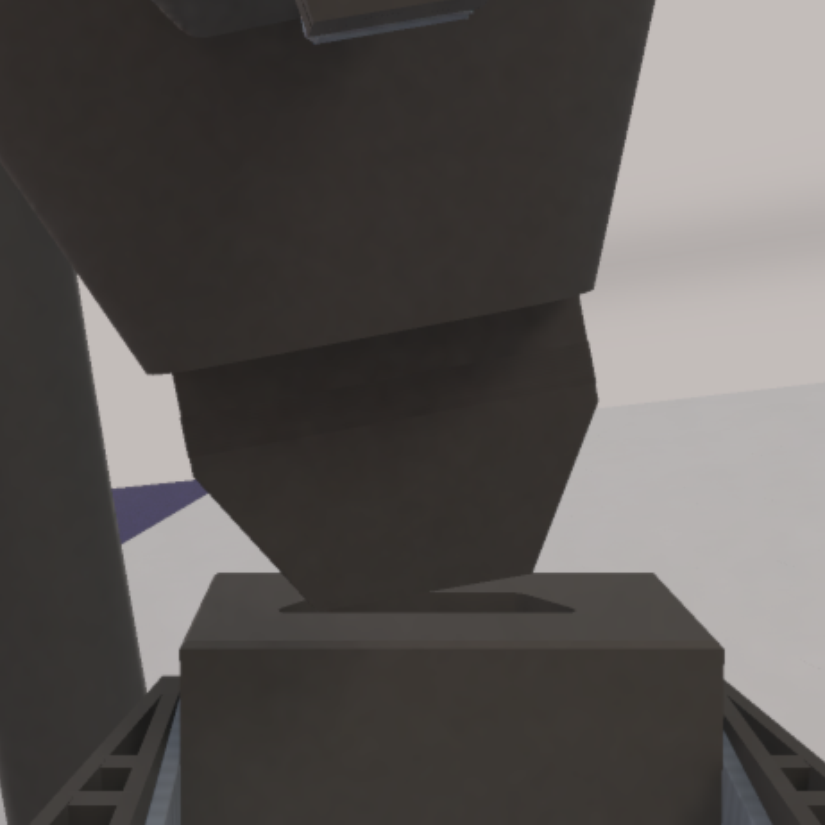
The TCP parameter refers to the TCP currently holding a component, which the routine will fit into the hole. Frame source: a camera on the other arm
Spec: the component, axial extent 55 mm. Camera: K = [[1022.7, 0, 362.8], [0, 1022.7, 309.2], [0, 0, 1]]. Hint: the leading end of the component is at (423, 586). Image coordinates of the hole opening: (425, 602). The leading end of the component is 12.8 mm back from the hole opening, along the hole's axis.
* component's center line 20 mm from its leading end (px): (375, 339)
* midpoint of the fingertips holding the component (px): (336, 124)
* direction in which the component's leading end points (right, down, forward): [0.19, 0.98, 0.05]
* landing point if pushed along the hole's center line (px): (423, 743)
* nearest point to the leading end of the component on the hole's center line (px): (425, 490)
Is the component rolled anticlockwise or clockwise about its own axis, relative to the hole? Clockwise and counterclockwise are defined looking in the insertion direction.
clockwise
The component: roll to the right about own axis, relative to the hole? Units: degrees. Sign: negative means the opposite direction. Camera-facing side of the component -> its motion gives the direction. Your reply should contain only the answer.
-2
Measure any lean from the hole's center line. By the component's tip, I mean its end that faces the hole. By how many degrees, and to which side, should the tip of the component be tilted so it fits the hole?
11° to the left
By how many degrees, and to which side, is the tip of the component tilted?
11° to the right
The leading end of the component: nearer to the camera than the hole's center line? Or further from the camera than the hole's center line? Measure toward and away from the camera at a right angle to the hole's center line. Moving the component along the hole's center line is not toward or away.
nearer
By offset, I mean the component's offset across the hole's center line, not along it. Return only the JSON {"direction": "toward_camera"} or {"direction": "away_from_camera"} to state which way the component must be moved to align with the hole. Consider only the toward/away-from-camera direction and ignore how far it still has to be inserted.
{"direction": "away_from_camera"}
